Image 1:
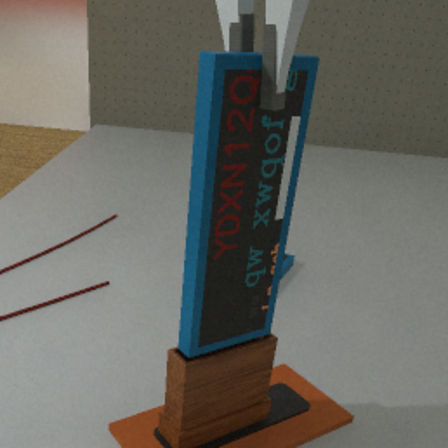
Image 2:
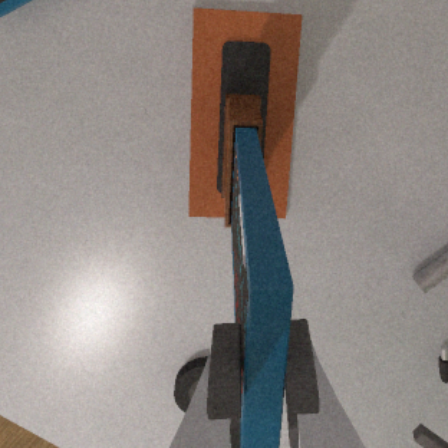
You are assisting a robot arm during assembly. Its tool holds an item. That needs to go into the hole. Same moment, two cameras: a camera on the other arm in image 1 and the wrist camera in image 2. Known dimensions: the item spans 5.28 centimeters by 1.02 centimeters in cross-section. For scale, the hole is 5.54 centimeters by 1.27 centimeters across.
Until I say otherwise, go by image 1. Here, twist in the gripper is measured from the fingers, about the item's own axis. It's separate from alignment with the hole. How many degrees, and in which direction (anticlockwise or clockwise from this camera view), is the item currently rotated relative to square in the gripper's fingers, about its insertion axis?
6°, clockwise
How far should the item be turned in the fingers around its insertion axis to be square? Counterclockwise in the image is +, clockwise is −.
6°
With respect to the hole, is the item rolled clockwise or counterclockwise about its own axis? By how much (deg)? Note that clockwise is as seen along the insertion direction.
0°
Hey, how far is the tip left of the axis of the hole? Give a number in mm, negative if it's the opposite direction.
-0.4
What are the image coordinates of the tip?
(225, 341)
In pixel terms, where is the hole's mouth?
(224, 343)
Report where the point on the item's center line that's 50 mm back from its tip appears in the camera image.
(236, 252)
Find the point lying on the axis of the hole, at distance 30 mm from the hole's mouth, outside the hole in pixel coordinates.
(230, 292)
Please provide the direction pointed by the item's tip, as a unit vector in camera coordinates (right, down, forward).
[-0.08, 0.84, 0.54]
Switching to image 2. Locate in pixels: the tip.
(243, 176)
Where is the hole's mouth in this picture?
(243, 176)
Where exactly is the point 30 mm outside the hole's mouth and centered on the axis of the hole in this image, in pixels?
(245, 201)
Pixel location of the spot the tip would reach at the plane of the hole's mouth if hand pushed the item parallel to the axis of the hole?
(243, 175)
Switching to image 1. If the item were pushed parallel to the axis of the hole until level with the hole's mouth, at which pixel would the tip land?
(225, 342)
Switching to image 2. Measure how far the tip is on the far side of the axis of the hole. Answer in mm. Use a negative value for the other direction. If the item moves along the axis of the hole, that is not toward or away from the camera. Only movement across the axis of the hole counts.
-0.4
